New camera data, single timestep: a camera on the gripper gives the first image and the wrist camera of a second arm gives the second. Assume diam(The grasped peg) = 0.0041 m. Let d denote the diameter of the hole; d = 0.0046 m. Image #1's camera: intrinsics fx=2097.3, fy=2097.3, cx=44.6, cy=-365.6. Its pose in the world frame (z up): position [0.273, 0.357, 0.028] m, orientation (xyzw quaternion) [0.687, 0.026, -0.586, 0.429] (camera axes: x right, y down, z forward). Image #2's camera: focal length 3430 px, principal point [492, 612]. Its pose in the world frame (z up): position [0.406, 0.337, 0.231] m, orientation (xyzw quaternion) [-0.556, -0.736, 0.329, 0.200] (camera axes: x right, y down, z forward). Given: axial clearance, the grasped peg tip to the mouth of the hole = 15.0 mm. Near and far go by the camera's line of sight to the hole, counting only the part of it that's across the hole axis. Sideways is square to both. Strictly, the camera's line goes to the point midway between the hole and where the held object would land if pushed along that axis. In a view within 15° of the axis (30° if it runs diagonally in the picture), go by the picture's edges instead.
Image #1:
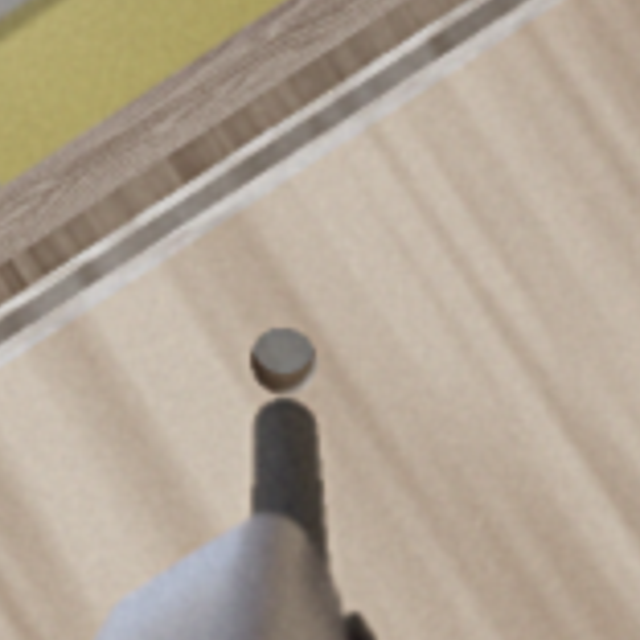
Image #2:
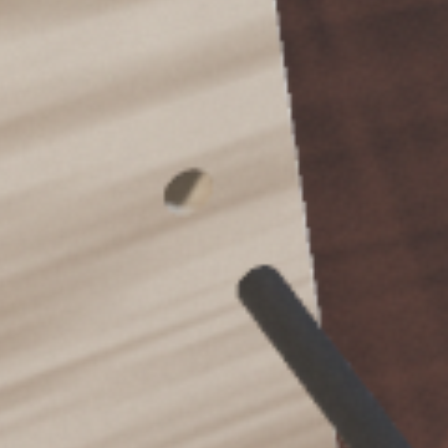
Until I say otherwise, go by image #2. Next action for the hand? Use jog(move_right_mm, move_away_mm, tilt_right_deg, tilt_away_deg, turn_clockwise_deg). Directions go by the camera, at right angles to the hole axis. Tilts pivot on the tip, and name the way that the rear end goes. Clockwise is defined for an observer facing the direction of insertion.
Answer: jog(-0.1, 0.0, 0, 0, 0)
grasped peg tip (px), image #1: [285, 431]
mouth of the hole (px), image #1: [283, 361]
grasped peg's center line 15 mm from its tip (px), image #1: [288, 518]
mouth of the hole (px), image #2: [188, 191]
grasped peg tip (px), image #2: [259, 285]
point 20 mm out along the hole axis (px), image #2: [282, 318]
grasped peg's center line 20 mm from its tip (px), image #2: [361, 422]
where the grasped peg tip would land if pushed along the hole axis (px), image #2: [188, 191]
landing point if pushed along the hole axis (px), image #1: [282, 361]
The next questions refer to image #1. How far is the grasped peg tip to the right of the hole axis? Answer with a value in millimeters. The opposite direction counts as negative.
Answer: 0.0
